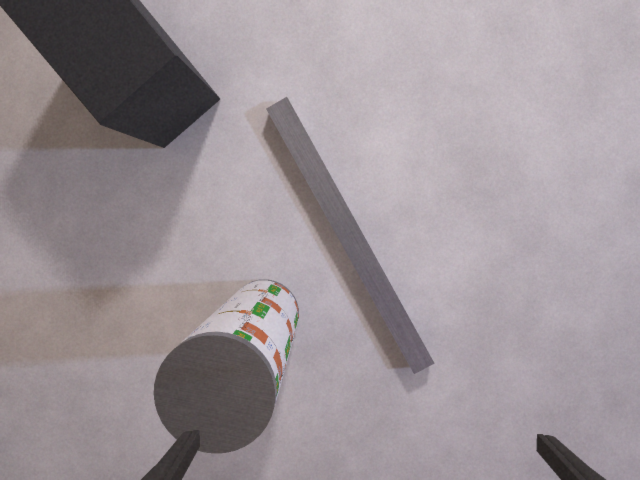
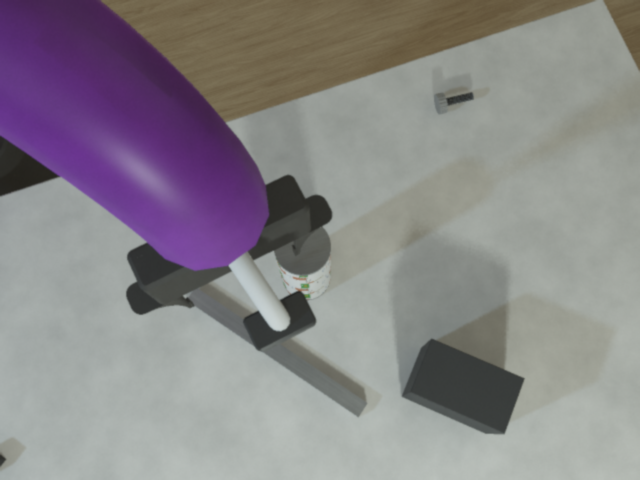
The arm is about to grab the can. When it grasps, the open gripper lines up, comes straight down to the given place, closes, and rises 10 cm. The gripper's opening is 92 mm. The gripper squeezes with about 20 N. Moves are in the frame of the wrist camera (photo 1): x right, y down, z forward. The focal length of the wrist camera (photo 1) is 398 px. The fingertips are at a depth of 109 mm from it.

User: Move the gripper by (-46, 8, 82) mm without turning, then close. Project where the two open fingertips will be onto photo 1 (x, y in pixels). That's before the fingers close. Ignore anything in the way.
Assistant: (155, 370) and (345, 371)

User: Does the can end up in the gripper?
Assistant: Yes.

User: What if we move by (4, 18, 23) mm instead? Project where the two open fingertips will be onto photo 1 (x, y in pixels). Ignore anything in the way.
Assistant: (232, 457) and (510, 461)

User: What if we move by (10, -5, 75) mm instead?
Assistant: (269, 347) and (468, 348)

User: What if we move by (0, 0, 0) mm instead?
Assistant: (200, 438) and (536, 442)

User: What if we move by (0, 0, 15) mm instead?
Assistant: (214, 413) and (509, 416)
